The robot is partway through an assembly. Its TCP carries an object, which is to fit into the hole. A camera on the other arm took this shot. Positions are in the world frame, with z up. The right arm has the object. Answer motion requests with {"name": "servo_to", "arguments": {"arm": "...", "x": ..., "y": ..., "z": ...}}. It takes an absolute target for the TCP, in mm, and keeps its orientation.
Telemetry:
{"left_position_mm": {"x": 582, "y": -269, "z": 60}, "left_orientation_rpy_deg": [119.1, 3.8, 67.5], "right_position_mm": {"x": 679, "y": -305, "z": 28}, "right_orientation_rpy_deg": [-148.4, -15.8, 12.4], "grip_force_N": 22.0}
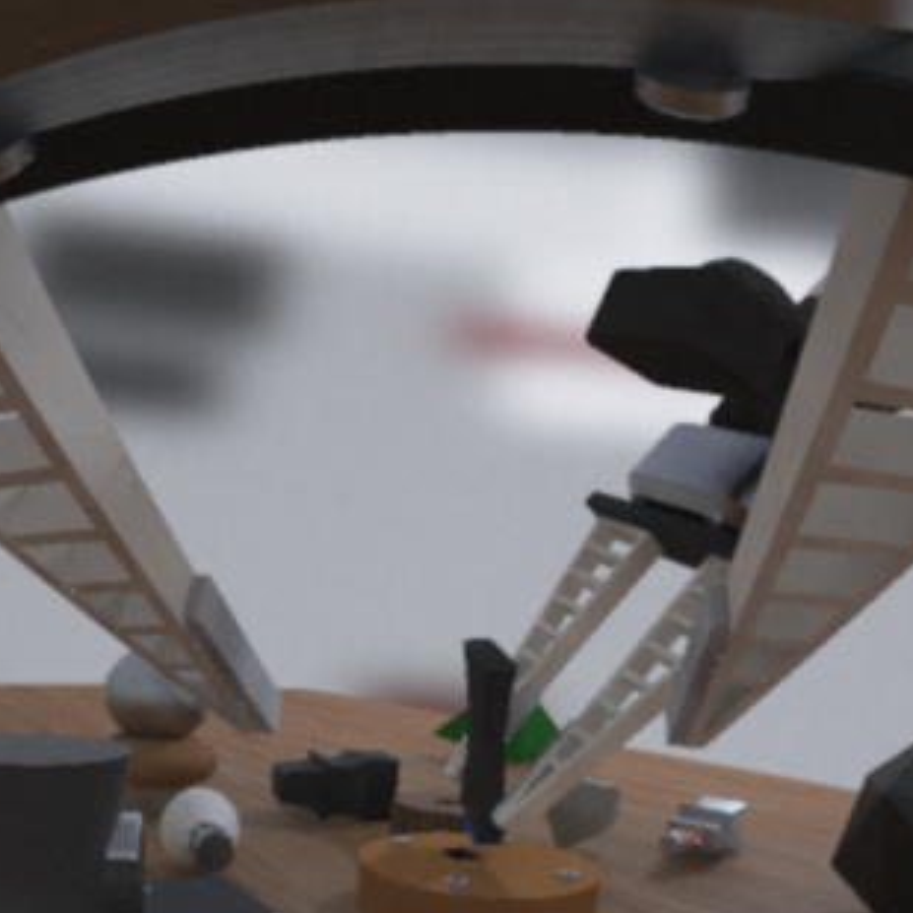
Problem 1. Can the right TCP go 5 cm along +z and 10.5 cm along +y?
{"name": "servo_to", "arguments": {"arm": "right", "x": 679, "y": -200, "z": 78}}
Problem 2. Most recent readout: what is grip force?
22.0 N
